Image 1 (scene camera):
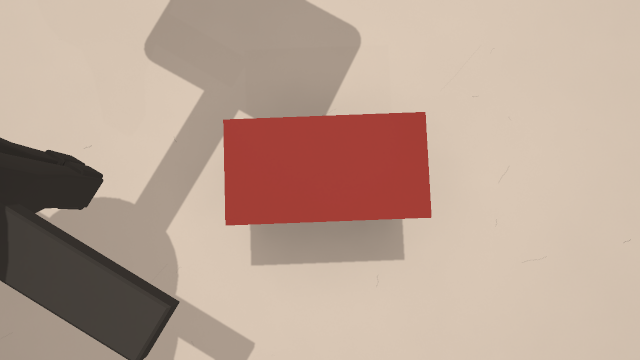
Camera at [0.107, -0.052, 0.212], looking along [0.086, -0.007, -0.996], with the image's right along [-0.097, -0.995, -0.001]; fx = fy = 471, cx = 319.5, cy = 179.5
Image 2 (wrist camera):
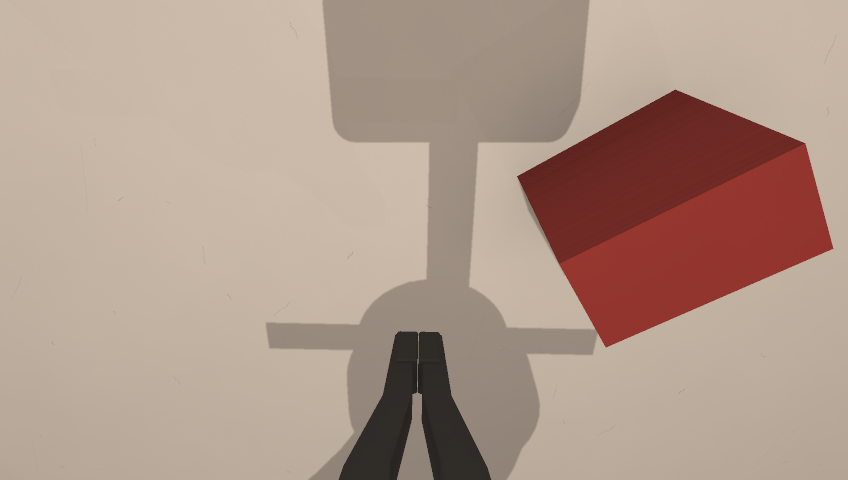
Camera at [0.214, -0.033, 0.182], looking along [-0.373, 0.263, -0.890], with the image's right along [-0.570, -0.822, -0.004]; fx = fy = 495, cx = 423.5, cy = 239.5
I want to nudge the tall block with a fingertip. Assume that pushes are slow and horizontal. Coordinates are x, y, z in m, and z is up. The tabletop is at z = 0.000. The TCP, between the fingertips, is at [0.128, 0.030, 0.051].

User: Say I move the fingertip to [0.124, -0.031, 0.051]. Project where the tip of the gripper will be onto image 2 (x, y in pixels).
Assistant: [587, 265]

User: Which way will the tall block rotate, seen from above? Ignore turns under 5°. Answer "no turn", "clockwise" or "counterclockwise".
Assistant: no turn

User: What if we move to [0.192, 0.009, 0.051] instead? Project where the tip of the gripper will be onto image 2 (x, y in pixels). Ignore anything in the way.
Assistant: [347, 159]

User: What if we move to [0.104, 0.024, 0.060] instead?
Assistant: [473, 402]
